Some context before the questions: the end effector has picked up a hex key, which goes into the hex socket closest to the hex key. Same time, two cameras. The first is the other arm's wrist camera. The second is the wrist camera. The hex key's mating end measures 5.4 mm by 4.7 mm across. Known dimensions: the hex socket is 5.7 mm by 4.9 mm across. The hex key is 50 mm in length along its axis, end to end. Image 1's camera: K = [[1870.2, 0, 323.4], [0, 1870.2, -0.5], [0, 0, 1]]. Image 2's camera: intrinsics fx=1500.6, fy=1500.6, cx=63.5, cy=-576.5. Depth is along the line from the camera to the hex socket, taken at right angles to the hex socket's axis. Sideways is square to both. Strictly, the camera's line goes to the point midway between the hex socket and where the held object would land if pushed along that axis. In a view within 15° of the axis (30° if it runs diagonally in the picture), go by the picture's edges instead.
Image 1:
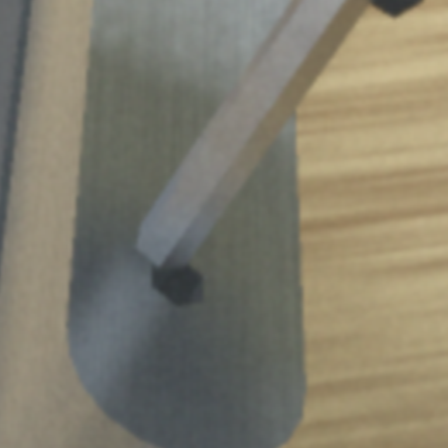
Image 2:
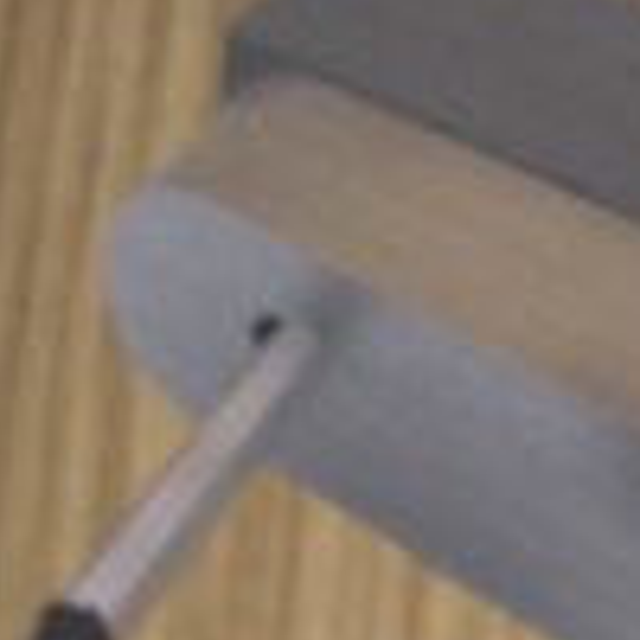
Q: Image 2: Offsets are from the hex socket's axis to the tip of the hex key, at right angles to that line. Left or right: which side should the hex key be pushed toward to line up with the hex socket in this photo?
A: left

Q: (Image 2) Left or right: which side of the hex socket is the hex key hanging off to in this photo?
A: right

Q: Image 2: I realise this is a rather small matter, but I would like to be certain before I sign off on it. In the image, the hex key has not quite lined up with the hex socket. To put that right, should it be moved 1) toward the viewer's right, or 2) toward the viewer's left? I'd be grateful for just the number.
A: 2

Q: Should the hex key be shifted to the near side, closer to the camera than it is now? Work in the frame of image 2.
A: No

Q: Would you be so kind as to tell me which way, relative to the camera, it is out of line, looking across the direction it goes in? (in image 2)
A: Toward the camera

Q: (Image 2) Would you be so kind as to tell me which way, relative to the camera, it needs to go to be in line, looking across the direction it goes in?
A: Away from the camera
